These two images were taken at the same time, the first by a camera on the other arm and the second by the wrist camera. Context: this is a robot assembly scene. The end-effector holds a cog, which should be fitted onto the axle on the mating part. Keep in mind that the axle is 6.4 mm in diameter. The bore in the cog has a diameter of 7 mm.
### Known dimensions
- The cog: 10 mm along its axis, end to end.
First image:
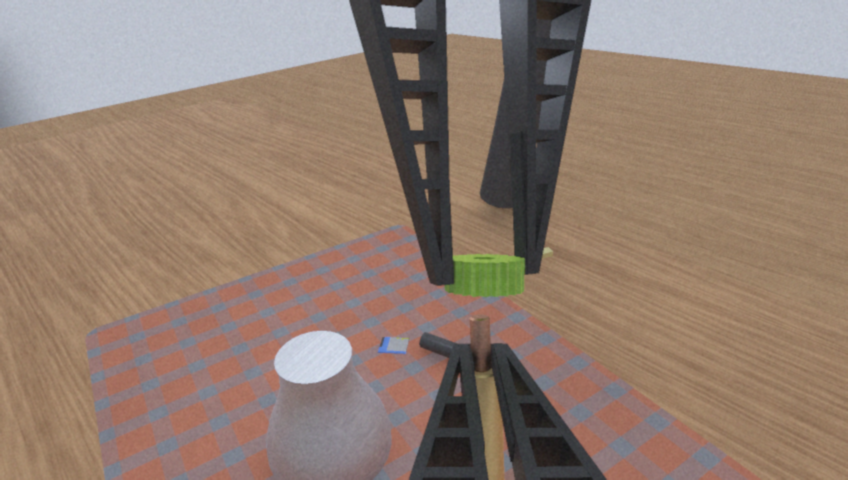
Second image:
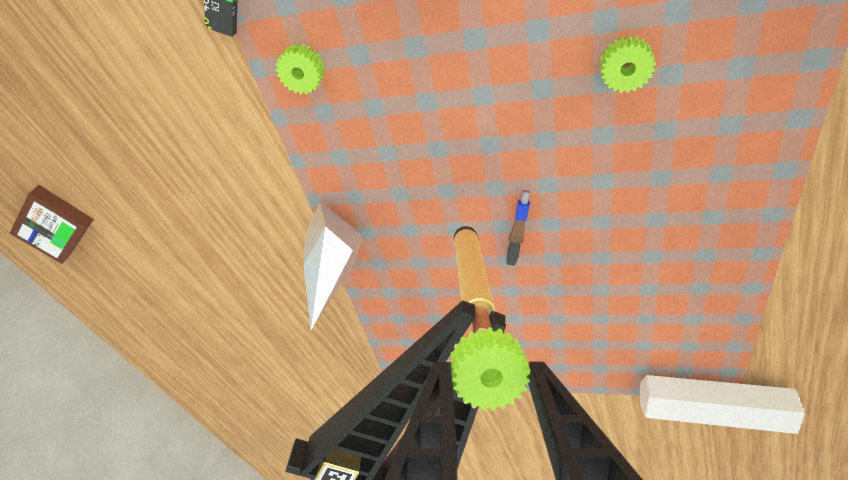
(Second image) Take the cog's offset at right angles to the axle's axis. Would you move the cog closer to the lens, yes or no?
Yes

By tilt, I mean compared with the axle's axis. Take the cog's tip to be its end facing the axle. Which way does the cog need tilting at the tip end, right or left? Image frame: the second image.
Right

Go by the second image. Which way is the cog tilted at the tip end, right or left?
Left

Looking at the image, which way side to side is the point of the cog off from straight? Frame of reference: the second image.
Left
